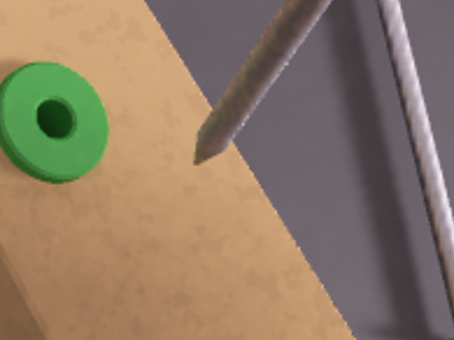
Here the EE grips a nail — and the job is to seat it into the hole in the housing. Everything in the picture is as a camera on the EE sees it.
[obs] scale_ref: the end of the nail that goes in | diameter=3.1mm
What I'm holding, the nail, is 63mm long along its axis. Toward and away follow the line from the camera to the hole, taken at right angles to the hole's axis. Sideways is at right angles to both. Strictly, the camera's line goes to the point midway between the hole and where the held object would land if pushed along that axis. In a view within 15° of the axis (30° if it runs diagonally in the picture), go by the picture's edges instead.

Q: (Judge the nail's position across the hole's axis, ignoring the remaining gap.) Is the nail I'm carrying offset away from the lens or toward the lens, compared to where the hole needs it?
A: It's offset away from the lens.

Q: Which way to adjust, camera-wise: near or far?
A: Near.

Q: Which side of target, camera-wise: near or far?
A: Far.

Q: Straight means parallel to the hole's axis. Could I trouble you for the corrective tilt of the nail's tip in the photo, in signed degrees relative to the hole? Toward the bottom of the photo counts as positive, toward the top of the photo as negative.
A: -17°

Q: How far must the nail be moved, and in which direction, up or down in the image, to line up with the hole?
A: 11.2 mm up

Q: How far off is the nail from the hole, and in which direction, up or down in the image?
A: 11.2 mm down
